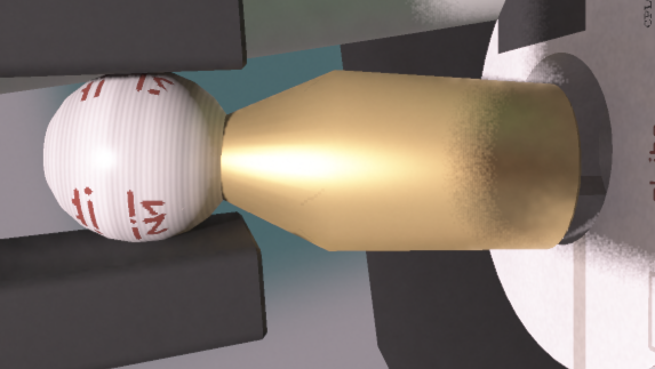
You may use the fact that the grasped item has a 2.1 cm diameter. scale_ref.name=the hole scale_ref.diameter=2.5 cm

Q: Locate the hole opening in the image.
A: (555, 148)
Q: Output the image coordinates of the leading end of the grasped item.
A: (548, 166)
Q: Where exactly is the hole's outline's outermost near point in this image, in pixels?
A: (612, 147)
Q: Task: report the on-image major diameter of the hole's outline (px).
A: 192 px
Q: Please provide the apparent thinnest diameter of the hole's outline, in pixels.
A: 101 px
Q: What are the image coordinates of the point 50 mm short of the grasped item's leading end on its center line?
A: (115, 154)
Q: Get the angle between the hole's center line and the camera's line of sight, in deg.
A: 58.6°
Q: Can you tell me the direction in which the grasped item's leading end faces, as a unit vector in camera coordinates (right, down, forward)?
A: [0.96, 0.04, 0.27]
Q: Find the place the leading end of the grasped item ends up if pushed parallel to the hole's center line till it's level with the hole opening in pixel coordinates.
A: (560, 166)
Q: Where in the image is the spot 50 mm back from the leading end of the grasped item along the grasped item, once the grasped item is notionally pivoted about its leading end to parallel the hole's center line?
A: (102, 172)
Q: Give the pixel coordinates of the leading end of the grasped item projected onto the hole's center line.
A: (543, 148)
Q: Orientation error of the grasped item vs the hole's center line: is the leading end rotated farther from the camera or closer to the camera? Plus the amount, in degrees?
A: Closer, 9.2°
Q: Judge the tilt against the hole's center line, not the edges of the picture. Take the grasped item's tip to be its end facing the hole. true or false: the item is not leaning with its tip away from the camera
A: true
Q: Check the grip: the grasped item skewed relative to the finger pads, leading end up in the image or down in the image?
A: Down
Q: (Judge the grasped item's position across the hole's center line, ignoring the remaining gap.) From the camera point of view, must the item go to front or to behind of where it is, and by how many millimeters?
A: To behind, 1.3 mm
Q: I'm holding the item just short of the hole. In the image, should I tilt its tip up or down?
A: Up
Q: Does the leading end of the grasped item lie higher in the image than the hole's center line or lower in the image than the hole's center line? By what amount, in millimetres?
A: Lower, 2.3 mm
